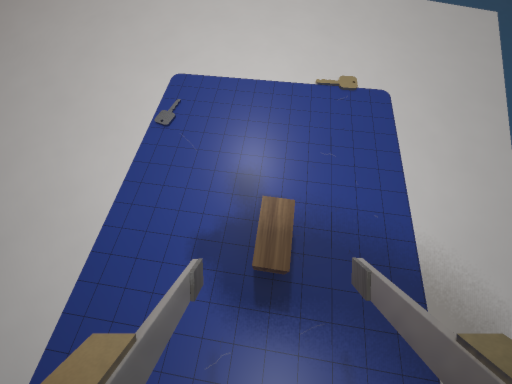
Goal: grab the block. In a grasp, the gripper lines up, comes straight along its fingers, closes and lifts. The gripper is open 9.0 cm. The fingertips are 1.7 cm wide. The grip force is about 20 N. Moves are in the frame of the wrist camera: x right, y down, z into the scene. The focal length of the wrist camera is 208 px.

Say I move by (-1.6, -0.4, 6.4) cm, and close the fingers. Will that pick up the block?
Yes.

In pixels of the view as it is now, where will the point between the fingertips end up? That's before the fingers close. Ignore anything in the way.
(252, 240)

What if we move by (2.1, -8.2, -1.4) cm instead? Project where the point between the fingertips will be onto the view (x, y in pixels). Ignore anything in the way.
(318, 129)

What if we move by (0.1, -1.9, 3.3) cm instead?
(274, 230)

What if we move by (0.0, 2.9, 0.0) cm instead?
(276, 318)

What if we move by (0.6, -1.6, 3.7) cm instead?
(279, 232)

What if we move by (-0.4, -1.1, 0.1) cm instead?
(270, 252)

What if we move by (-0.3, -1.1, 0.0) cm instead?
(272, 252)

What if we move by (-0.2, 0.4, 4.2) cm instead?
(269, 255)
